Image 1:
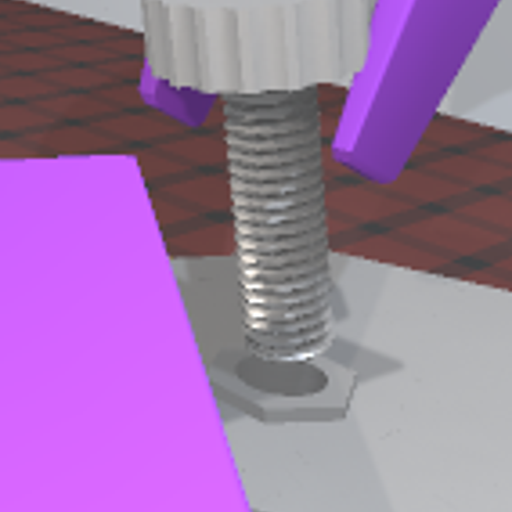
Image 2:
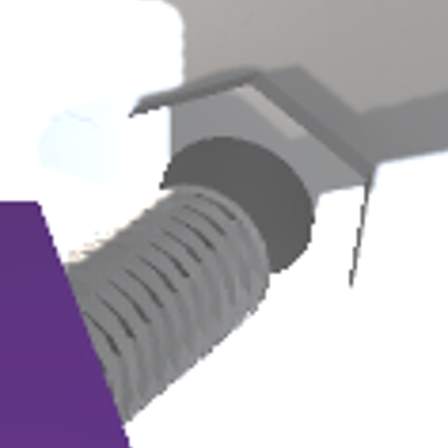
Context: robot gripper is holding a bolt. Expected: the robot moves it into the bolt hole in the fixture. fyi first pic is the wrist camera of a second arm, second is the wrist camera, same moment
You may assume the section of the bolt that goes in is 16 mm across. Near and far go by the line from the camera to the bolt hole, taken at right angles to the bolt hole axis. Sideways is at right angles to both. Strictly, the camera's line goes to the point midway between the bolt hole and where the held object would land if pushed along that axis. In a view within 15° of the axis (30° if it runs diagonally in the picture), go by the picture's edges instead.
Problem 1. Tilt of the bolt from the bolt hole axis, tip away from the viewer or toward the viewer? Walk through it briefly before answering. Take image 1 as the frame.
If it were straight, the bolt would be seen about 66° from end-on
It's seen about 60° from end-on
Its tail end leans 66 - 60 = 6° toward the viewer, so its tip points away from the viewer
=> Away
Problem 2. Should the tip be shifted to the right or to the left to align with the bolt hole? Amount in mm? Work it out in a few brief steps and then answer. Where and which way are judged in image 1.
Tip at (288, 341), bolt hole at (281, 374)
Gap along the axis ≈ 7.1 mm
Pushed straight in, it lands at (284, 378)
Its miss has a component of 3.4 px to the right
Scale that way ≈ 5.73 px/mm
Offset = 3.4 / 5.73 = 0.6 mm
=> Left, 0.6 mm
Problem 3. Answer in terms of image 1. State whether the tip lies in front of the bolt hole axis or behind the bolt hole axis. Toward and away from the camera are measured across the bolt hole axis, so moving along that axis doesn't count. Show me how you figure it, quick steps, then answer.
Image 1: tip at (288, 341), bolt hole at (281, 374)
Image 2: tip at (203, 254), bolt hole at (235, 209)
Let g be the gap along the axis, d the offset away from image 1's camera, and s the offset to the right in image 1
s ≈ 0.6 mm
In image 1 it looks 5.9 mm out along the axis: 0.9 g + 0.43 d = 5.9
In image 2 it looks 5.3 mm out along the axis: 0.6 g - 0.69 d + 0.41 s = 5.3
Solving: g = 7.1 mm, d = -1.1 mm
=> In front
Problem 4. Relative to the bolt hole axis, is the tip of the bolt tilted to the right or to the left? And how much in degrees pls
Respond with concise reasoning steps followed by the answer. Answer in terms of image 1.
Tip at (288, 341)
50 mm back along its center line: (268, 71)
If it were straight, that would be at (323, 63)
The difference has a component of 53.1 px to the left
At about 6.21 px/mm, that's 53.1 / 6.21 = 8.6 mm
Its tail end leans asin(8.6 / 50) = 10° that way, so its tip points to the right
=> Right, 10 degrees
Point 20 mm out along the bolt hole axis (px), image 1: (294, 270)
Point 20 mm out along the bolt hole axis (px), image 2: (162, 317)
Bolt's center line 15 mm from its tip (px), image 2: (119, 319)
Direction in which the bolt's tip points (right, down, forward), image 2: [0.61, -0.44, 0.66]
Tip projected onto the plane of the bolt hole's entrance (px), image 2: (228, 217)
